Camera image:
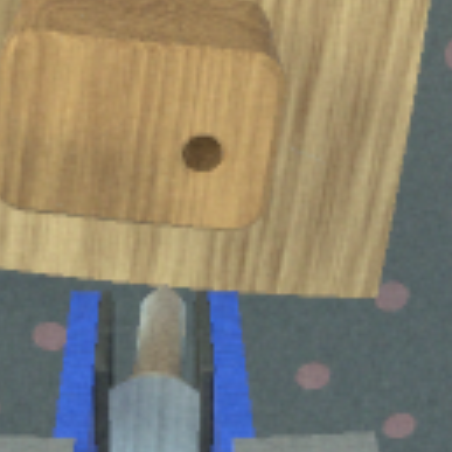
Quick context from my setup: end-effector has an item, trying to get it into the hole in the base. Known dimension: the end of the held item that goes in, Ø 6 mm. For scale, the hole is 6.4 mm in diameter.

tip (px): [165, 286]
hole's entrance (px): [203, 156]
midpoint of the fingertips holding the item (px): [154, 347]
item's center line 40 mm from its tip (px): [154, 412]
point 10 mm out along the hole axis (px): [205, 183]
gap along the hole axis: 20.5 mm
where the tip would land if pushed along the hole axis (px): [164, 222]

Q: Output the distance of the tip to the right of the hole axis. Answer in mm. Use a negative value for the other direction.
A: -6.5

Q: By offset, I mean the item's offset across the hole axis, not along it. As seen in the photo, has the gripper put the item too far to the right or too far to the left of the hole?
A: It has put it too far to the left.

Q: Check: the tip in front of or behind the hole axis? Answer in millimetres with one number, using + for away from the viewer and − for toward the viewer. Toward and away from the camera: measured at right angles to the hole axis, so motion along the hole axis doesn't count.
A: +11.3

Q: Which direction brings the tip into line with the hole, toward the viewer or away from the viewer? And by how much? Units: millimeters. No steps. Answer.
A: toward, 11.3 mm

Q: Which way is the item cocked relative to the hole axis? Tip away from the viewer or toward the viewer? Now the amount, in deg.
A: away, 8°

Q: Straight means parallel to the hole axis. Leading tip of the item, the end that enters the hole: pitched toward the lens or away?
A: Away

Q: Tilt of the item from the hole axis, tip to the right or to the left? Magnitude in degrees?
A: right, 2°
